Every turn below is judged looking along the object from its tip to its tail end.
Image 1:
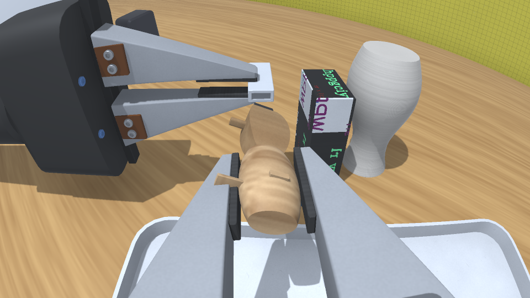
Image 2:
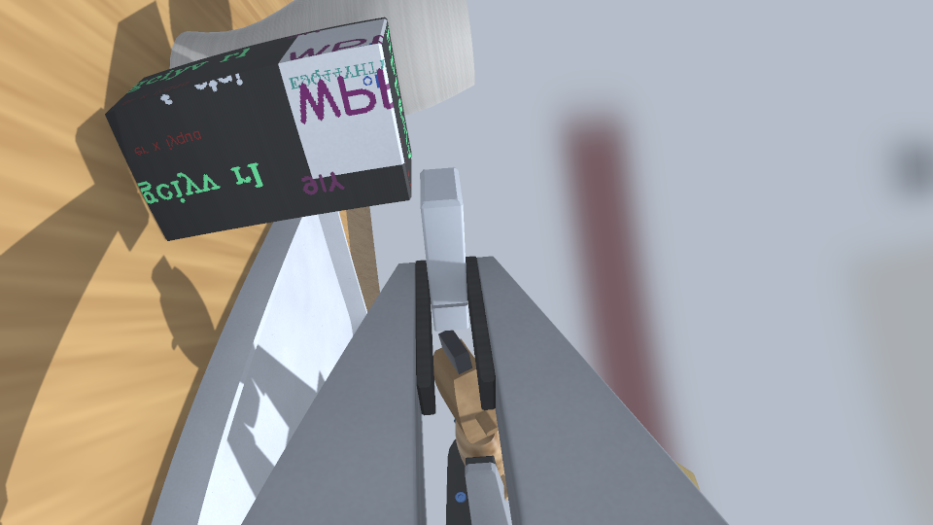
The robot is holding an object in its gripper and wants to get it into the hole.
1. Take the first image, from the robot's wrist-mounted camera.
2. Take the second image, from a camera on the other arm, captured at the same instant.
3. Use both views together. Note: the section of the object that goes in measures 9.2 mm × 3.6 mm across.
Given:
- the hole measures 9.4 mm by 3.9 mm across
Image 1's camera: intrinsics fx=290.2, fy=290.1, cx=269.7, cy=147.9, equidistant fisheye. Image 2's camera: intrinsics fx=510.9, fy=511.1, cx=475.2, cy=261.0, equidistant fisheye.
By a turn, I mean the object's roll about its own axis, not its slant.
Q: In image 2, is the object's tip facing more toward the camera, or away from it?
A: Toward
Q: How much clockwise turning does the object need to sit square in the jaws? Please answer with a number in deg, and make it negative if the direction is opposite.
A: +27
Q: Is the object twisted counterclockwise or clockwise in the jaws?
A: Counterclockwise
